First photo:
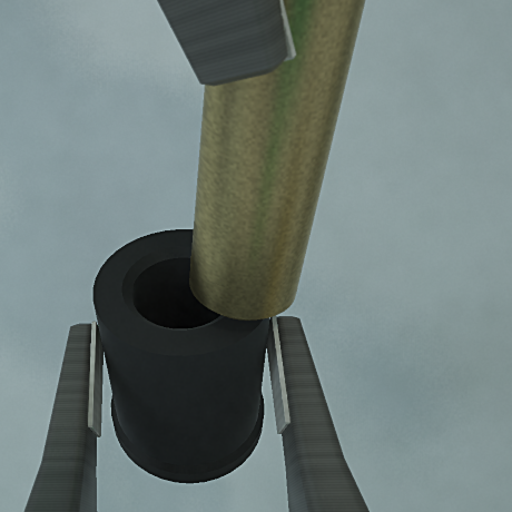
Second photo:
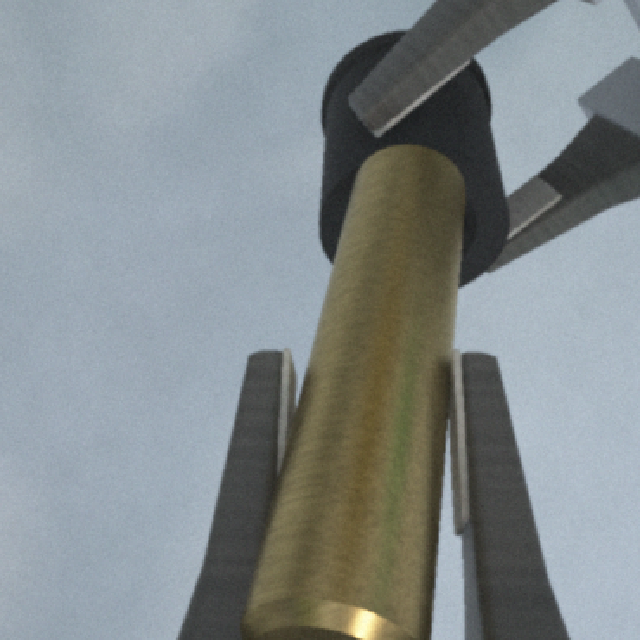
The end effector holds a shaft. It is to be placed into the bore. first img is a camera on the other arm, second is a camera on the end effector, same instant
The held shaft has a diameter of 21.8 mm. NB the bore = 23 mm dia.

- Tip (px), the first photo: (240, 291)
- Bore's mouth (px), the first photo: (181, 284)
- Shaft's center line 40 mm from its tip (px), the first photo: (269, 103)
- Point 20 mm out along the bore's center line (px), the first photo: (177, 213)
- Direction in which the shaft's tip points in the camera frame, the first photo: [0.00, 0.80, 0.60]
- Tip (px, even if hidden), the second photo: (409, 186)
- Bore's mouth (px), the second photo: (412, 229)
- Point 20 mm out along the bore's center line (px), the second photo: (417, 293)
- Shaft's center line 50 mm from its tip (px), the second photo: (379, 369)
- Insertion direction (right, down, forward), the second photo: [0.08, -0.65, 0.76]
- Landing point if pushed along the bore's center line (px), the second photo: (409, 175)
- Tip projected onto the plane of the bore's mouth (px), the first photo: (240, 304)

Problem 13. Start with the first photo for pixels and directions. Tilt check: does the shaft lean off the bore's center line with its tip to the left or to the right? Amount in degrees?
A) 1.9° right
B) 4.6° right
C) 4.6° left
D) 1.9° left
C

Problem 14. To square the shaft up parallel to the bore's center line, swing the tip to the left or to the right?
Right

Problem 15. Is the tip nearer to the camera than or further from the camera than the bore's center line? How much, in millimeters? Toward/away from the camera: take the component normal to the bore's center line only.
Nearer, 5.9 mm

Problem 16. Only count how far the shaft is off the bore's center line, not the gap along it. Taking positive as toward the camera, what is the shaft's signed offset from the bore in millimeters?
+5.9 mm

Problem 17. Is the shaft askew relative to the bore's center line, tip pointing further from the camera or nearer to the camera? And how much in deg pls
Nearer, 6.1°
